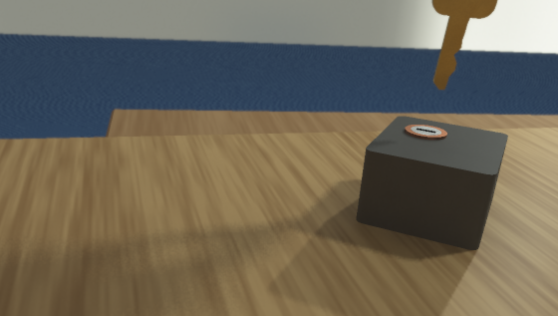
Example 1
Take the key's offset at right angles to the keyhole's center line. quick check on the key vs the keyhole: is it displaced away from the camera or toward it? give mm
toward the camera, 8.1 mm
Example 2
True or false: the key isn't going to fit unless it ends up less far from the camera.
False
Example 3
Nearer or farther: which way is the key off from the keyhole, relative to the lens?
Nearer
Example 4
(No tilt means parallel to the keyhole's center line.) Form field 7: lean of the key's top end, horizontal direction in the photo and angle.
Right, 4°
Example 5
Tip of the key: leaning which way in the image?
Left
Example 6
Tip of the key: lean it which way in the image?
Right
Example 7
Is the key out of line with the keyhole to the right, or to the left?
right
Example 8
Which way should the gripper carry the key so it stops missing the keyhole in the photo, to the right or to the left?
It should carry it to the left.
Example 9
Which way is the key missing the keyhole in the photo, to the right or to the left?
It's missing it to the right.
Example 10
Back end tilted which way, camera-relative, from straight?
Toward the camera.
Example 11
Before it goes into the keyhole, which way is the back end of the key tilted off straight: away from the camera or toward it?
The back end is tilted 9° toward the camera.
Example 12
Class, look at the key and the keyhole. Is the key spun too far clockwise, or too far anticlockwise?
anticlockwise
